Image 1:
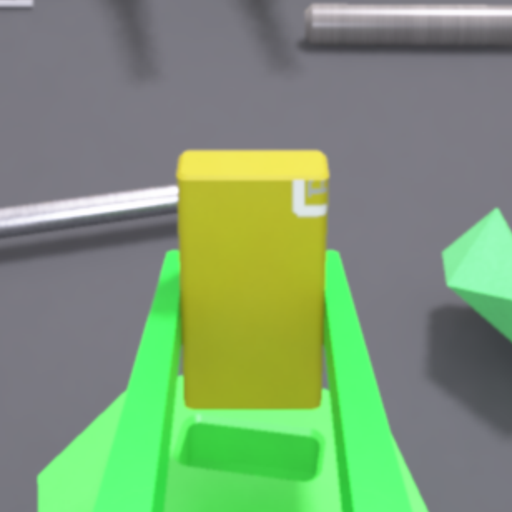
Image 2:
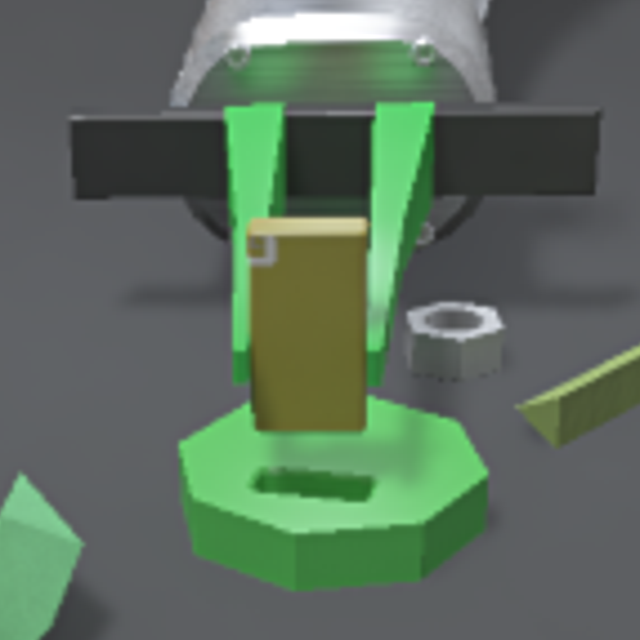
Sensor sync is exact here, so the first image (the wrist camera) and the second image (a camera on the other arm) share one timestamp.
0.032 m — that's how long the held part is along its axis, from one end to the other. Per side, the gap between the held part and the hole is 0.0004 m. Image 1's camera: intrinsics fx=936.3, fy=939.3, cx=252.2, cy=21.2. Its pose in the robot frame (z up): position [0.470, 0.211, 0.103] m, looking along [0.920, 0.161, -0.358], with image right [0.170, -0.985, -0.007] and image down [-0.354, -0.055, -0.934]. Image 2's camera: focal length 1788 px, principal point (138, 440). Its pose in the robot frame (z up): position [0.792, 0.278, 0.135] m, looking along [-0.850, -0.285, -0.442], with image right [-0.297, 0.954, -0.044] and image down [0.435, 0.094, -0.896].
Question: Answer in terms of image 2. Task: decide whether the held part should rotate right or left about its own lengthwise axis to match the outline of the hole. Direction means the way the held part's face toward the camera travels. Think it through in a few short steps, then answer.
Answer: Across its tip, its midline runs from (256, 423) to (363, 424)
Matched to the hole, that would run from (257, 419) to (362, 428)
So it's rolled about 10° right
So: left
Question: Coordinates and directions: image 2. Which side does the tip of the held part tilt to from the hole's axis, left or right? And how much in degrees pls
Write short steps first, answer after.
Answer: Tip at (309, 424)
30 mm back along its center line: (307, 234)
If it were straight, that would be at (309, 232)
The difference has a component of 1.7 px left
At about 7.19 px/mm, that's 1.7 / 7.19 = 0.2 mm
Its back end leans asin(0.2 / 30) = 0° that way
So: 0 degrees
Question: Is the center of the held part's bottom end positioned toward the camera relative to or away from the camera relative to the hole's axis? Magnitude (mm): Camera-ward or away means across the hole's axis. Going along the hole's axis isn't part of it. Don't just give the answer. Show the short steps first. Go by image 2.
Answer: Image 2: tip at (309, 424), hole at (312, 483)
Image 1: tip at (252, 393), hole at (249, 446)
Let g be the gap along the axis, d the offset away from image 2's camera, and s the offset to the right in image 2
s ≈ -0.4 mm
In image 2 it looks 8.9 mm out along the axis: 0.88 g + 0.47 d = 8.9
In image 1 it looks 5.9 mm out along the axis: 0.7 g - 0.71 d - 0.02 s = 5.9
Solving: g = 9.5 mm, d = 1.1 mm
So: away, 1.1 mm
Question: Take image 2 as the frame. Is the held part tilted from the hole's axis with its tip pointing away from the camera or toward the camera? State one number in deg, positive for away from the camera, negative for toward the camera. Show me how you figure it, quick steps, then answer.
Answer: Tip at (309, 424)
30 mm back along its center line: (307, 234)
If it were straight, that would be at (309, 232)
The difference has a component of 2.2 px toward the camera
At about 2.42 px/mm, that's 2.2 / 2.42 = 0.9 mm
Its back end leans asin(0.9 / 30) = 2° that way, so its tip points away from the camera
So: +2
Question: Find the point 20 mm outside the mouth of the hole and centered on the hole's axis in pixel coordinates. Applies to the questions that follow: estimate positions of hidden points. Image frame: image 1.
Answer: (248, 317)
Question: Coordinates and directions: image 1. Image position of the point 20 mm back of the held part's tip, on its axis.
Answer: (252, 252)
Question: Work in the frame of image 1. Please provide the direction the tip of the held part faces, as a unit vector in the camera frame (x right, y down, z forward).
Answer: [0.00, 0.94, 0.33]
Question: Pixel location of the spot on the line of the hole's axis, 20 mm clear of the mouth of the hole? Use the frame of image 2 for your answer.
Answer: (312, 362)
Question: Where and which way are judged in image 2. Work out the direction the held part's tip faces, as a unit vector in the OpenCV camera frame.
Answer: [0.05, 0.88, 0.47]
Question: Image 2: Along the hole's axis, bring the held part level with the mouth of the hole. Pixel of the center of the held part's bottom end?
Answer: (309, 480)
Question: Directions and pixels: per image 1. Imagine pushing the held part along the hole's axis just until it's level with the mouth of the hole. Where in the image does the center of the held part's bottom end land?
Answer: (253, 453)
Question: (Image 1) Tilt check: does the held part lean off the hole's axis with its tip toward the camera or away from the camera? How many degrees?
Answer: toward, 2 degrees
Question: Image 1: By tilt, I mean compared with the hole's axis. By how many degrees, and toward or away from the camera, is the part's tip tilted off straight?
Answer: 2 degrees, toward the camera.
